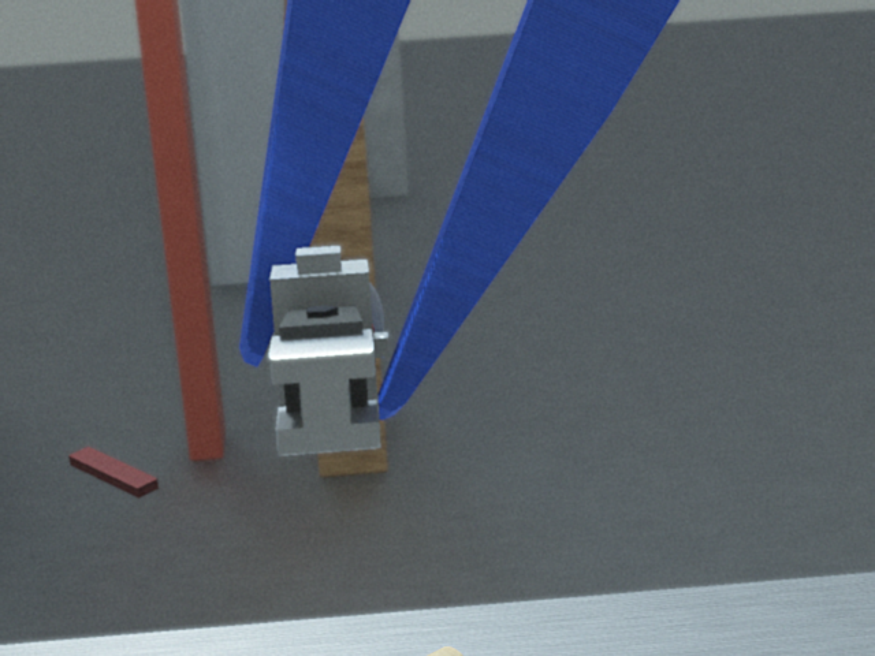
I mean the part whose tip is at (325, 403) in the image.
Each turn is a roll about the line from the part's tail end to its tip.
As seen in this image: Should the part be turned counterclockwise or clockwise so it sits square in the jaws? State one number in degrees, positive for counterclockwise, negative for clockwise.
-28
